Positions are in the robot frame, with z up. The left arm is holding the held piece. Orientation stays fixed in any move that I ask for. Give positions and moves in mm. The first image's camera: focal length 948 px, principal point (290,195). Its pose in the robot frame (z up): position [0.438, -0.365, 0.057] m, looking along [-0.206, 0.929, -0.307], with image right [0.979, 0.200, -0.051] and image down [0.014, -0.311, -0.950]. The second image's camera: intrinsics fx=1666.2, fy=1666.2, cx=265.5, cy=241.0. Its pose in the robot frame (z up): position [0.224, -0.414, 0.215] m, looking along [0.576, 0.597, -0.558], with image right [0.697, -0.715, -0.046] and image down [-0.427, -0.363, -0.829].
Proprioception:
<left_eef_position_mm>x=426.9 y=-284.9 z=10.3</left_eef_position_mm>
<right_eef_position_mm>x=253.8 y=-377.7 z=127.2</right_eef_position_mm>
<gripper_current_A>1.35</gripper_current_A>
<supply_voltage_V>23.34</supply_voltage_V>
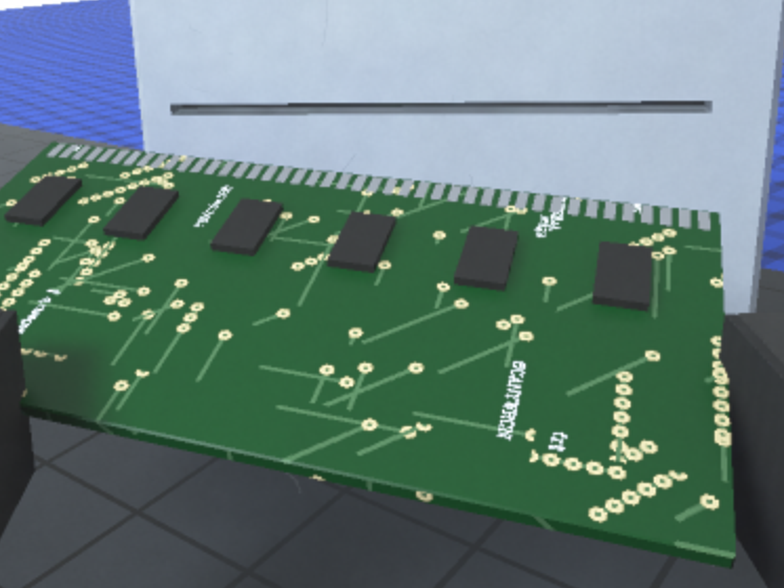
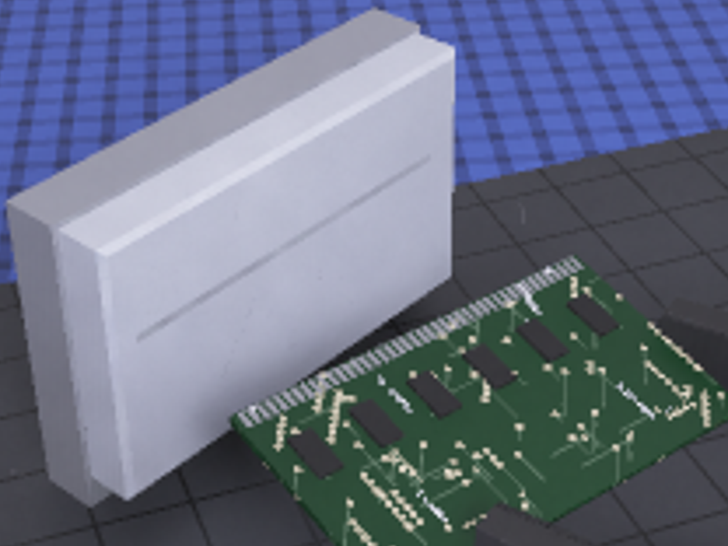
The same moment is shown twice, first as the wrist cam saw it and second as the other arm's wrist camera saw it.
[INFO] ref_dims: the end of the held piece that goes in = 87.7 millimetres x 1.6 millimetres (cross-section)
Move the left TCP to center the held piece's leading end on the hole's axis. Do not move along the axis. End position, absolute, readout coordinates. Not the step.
x=434.3 y=-284.9 z=10.5
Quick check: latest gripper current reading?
1.35 A
